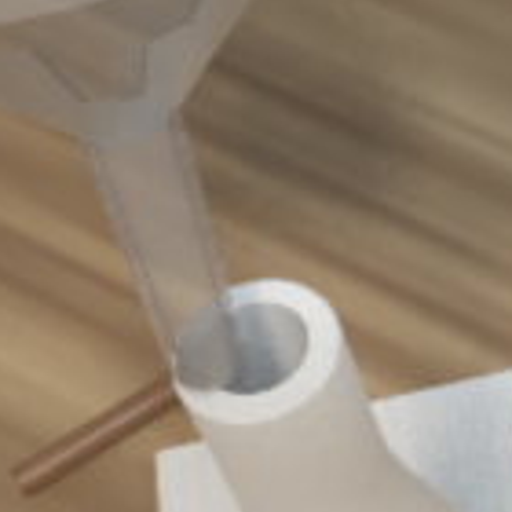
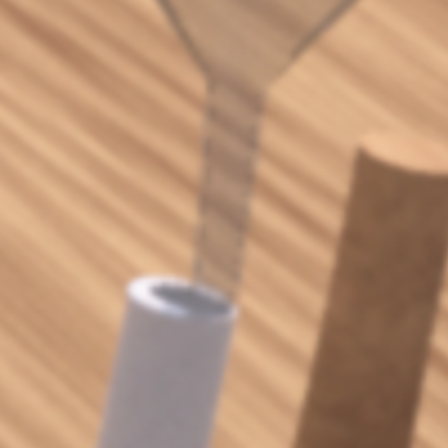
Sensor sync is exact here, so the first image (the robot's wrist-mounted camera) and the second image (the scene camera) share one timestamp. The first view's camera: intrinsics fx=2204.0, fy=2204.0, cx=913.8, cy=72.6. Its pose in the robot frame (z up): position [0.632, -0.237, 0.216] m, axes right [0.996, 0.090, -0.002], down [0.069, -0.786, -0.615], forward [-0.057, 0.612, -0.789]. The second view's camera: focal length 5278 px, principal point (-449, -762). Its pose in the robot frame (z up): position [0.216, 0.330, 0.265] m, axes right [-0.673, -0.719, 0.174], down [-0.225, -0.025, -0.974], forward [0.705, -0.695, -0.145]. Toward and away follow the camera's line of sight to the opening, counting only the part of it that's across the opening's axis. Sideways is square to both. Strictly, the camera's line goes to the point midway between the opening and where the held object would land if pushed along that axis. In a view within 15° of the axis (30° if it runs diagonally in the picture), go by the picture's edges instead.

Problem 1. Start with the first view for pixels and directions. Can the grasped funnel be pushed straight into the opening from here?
No. Tilt the grasped funnel's upper end 5° left and 8° toward the camera, pivoting on its lower end. Shift the grasped funnel 3.5 mm right. Then guide it straight in.
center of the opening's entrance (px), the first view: (254, 347)
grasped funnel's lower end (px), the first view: (209, 363)
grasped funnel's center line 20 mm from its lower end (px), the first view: (147, 180)
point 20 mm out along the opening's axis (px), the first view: (186, 200)
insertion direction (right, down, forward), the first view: [0.00, 0.61, 0.79]
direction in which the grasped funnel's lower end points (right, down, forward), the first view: [0.00, 0.73, 0.68]
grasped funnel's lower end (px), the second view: (214, 296)
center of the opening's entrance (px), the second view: (183, 297)
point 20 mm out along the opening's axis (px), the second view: (216, 134)
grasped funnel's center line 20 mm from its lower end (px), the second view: (231, 139)
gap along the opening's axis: 0.9 mm
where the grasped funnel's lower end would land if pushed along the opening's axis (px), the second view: (213, 303)
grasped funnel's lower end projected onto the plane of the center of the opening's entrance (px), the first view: (212, 369)
